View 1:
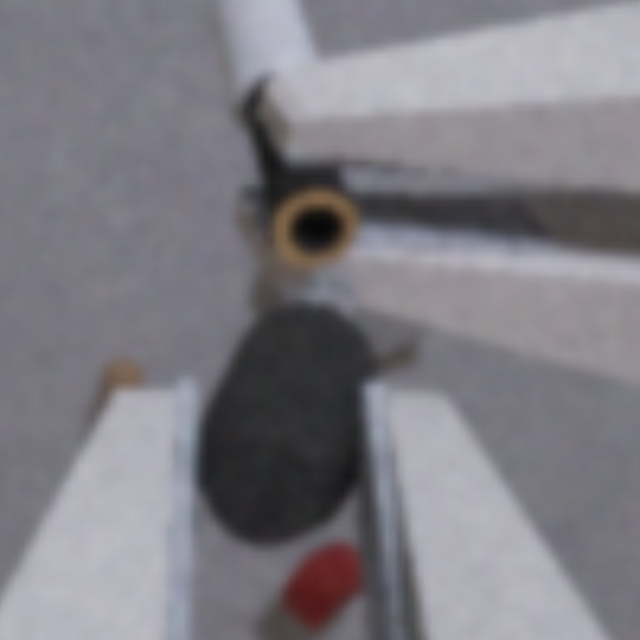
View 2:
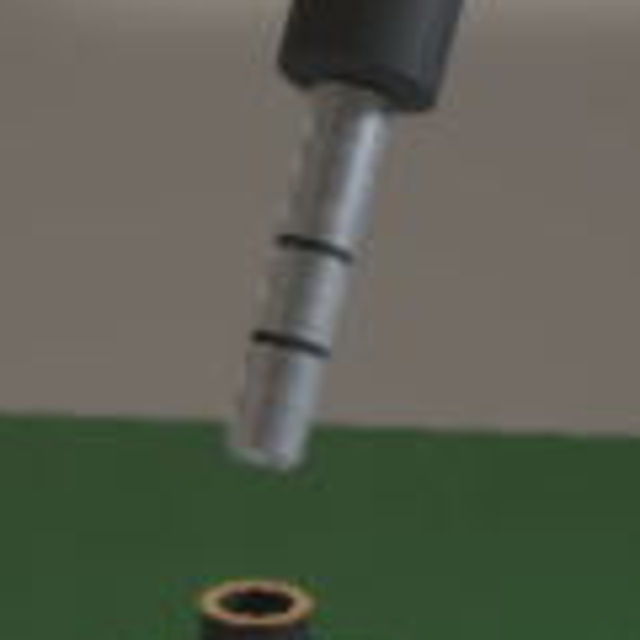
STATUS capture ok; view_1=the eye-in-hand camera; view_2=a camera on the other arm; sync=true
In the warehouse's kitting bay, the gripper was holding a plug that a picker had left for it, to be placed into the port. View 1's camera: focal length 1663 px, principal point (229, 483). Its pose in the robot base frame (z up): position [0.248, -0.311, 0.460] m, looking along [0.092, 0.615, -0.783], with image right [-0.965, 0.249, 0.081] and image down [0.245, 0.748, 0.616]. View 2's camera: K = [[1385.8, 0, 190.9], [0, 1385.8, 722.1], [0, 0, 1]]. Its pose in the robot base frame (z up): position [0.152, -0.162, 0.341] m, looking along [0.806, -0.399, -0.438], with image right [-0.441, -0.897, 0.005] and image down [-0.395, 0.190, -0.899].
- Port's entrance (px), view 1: (316, 229)
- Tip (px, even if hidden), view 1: (332, 289)
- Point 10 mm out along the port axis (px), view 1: (329, 277)
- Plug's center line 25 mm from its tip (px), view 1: (310, 356)
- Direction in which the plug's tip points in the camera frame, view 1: [0.14, -0.36, 0.92]
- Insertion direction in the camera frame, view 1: [-0.10, -0.62, 0.78]
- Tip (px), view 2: (258, 463)
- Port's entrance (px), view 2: (255, 602)
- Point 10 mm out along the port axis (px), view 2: (258, 490)
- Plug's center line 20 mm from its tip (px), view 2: (322, 214)
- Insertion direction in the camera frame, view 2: [0.00, 0.89, 0.46]
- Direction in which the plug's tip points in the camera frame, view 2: [-0.25, 0.96, 0.16]
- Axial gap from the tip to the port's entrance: 12.3 mm
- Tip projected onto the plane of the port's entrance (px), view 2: (255, 602)
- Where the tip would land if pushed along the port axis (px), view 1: (316, 230)

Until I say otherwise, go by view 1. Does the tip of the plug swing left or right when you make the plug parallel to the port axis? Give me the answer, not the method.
Left

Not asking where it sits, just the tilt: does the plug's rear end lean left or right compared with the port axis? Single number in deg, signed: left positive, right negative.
+9

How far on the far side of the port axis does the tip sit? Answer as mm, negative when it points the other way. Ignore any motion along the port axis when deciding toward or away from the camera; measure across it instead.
+0.1

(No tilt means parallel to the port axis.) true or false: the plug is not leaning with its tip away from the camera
false

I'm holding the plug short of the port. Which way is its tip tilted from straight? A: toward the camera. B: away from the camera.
B
